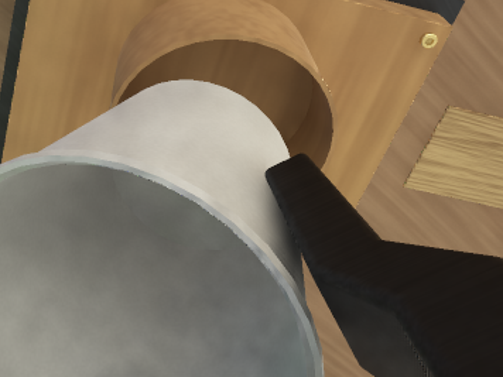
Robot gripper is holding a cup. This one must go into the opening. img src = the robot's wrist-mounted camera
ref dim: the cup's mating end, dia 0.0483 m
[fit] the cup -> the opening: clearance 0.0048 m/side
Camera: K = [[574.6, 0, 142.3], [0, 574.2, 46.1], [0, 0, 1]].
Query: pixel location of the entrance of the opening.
(220, 138)
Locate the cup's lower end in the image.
(195, 169)
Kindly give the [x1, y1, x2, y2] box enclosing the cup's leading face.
[107, 79, 292, 250]
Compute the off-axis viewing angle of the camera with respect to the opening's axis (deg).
35
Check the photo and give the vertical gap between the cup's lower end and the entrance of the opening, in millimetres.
8.1
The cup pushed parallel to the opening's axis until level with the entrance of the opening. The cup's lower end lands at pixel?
(193, 149)
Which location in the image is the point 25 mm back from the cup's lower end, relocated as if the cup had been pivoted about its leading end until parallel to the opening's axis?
(200, 242)
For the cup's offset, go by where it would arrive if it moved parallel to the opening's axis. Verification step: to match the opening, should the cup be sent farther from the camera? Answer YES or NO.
NO
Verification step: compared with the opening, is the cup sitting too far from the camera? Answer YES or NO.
YES
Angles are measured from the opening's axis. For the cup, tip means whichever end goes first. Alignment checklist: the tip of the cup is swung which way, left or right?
right
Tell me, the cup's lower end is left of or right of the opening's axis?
left
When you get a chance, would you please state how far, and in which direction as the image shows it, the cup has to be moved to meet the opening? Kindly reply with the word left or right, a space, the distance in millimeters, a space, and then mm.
right 7.4 mm
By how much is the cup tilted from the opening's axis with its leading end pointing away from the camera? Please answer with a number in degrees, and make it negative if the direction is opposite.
10
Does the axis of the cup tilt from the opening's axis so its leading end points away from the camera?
yes
